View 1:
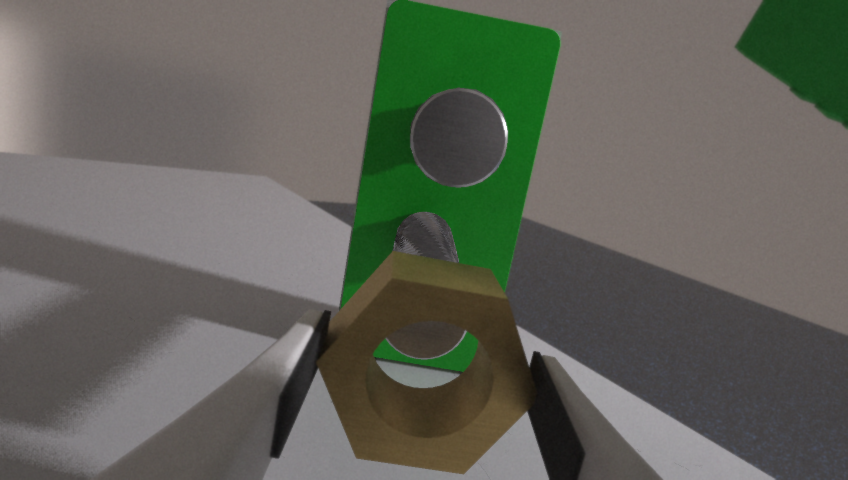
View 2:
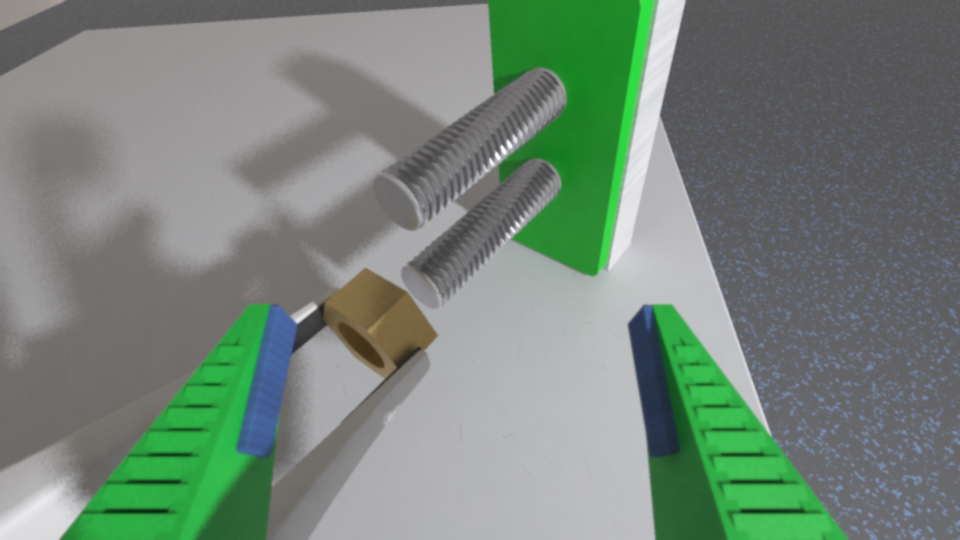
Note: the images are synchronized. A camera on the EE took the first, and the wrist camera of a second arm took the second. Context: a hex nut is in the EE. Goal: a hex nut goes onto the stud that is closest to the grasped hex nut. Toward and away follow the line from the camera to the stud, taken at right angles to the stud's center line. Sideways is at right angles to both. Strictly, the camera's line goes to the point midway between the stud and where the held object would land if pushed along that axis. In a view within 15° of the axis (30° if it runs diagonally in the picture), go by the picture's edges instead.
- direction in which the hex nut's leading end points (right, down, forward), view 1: [-0.05, -0.24, 0.97]
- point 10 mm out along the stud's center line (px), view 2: (402, 304)
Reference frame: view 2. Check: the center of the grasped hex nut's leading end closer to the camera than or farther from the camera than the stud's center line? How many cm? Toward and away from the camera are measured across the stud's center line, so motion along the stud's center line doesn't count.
0.0 cm
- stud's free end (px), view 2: (419, 289)
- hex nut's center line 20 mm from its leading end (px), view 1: (429, 380)
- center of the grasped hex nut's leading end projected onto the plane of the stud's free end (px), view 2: (419, 289)
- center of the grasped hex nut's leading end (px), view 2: (396, 309)
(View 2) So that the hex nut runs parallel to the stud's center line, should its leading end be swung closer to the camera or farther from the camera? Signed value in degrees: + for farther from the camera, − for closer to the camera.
-2
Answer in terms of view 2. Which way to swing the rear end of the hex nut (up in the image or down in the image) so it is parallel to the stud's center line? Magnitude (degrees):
up, 2°
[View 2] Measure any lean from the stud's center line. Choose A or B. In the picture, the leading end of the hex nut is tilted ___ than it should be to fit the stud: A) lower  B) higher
B
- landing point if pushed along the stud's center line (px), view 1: (424, 318)
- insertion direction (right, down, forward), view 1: [-0.01, -0.23, 0.97]
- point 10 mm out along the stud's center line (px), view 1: (424, 333)
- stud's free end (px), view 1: (424, 318)
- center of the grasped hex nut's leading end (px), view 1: (424, 338)
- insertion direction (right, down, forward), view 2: [0.63, -0.61, 0.48]
